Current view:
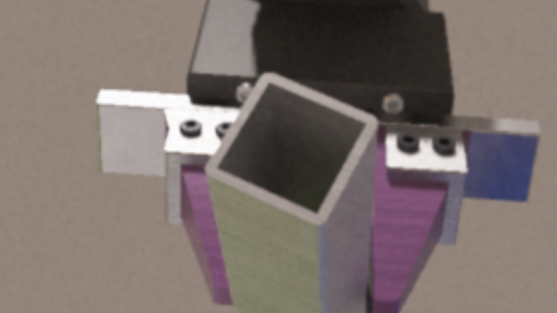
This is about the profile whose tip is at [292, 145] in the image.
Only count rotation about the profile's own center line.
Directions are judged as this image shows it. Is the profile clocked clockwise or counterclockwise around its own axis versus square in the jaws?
clockwise
